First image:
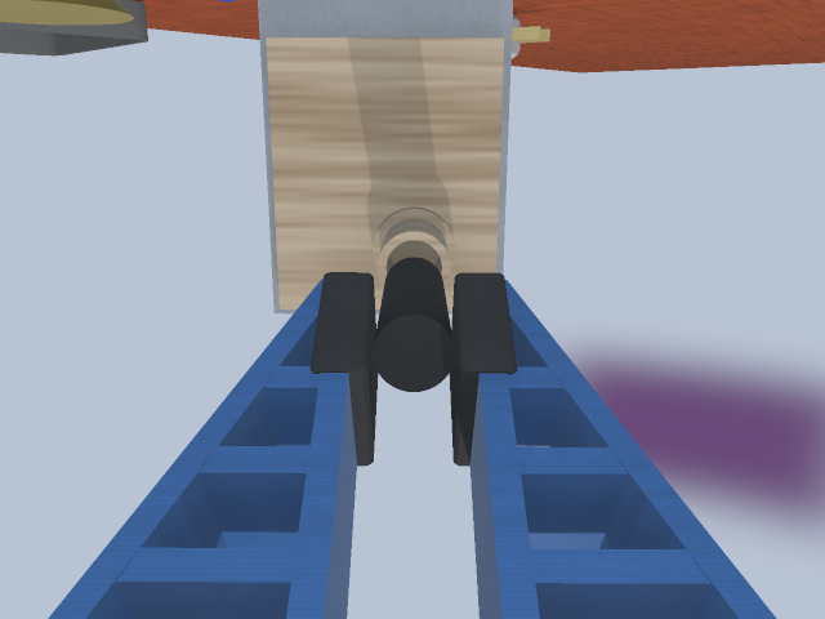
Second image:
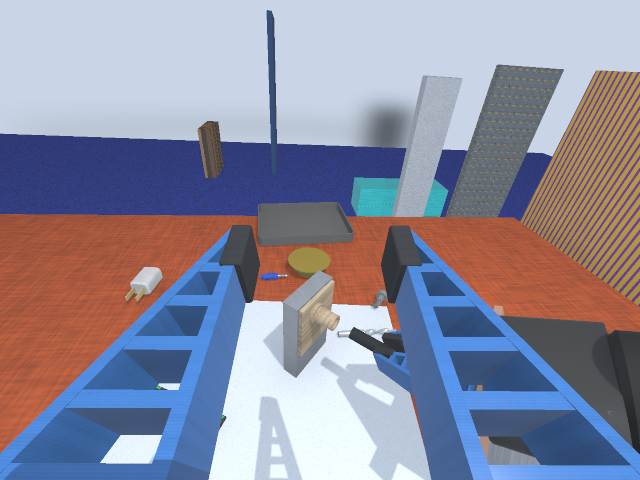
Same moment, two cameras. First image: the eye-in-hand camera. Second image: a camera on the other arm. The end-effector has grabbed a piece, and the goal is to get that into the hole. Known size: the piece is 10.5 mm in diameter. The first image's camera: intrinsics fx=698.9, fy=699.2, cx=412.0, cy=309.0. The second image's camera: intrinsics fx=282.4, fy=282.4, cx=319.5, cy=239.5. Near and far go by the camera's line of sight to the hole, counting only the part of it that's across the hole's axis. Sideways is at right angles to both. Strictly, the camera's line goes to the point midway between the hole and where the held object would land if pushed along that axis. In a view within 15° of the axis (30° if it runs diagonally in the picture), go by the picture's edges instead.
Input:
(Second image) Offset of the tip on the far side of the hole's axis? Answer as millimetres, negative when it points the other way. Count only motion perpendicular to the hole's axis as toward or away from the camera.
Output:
0
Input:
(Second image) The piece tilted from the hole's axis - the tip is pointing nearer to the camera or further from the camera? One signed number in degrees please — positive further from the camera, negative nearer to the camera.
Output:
0
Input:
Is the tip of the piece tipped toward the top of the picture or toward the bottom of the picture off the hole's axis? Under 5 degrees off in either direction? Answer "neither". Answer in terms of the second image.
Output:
neither
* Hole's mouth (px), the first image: (414, 267)
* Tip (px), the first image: (414, 285)
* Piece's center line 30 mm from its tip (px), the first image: (413, 338)
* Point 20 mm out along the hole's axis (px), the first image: (414, 291)
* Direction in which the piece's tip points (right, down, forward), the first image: [0.00, -0.27, 0.96]
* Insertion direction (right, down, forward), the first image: [0.00, -0.27, 0.96]
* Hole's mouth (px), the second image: (335, 323)
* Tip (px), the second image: (351, 332)
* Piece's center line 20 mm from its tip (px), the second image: (372, 344)
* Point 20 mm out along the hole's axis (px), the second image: (355, 334)
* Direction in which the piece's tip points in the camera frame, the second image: [-0.82, -0.34, 0.45]
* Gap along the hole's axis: 16 mm
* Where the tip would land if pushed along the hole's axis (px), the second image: (335, 323)
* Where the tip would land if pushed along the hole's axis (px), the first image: (414, 267)
